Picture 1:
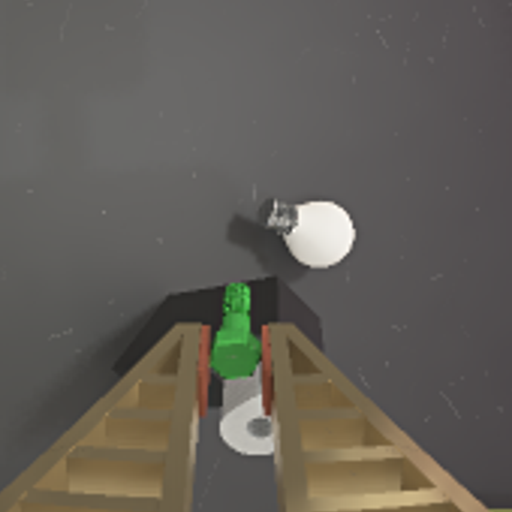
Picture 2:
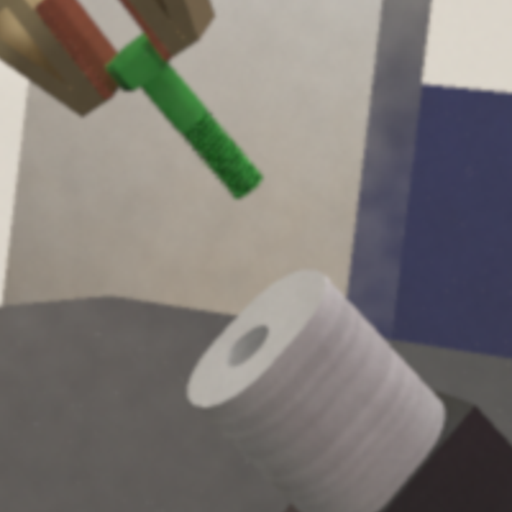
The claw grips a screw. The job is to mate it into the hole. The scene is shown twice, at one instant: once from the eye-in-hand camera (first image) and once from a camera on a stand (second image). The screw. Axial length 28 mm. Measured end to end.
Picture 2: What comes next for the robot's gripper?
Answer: Swing the screw's rear end 2.5° left and 2.7° towards the camera, pivoting on its tip. Shift the screw 15 mm left and 40 mm towards the camera. Then guide it straight in.
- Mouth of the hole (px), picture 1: (260, 428)
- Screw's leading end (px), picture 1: (237, 293)
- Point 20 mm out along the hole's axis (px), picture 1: (259, 481)
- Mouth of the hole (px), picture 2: (247, 346)
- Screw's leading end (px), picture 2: (249, 187)
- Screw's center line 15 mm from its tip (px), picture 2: (187, 114)
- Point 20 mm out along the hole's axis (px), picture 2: (145, 239)
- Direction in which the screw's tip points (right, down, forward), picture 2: [0.63, 0.74, 0.24]
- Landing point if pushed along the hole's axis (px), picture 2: (256, 195)
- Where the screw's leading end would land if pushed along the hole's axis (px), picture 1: (237, 289)
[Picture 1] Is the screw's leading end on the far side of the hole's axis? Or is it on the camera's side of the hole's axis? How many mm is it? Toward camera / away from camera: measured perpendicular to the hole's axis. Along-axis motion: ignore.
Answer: 43 mm to the camera's side
